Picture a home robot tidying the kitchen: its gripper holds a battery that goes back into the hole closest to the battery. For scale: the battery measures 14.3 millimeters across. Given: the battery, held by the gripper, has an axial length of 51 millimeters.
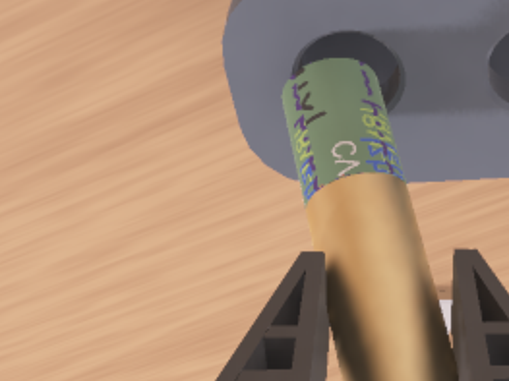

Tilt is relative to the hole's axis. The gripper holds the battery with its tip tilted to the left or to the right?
The tip is tilted to the left.

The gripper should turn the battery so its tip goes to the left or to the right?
So the tip goes to the right.

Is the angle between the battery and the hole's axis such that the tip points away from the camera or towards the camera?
Towards

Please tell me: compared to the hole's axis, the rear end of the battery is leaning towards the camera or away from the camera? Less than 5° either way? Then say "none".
Away

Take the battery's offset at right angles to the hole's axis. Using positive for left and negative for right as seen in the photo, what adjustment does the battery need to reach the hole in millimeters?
-3 mm

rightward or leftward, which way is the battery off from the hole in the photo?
leftward
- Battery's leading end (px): (329, 89)
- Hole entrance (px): (348, 80)
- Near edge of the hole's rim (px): (351, 35)
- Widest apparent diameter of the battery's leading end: 97 px
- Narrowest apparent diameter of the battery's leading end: 63 px
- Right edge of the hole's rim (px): (399, 83)
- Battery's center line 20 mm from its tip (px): (358, 204)
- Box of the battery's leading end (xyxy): [281, 55, 377, 120]
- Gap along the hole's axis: 2 mm
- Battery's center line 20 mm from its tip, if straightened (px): (324, 183)
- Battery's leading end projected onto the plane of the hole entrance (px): (330, 80)
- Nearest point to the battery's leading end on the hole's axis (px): (348, 89)
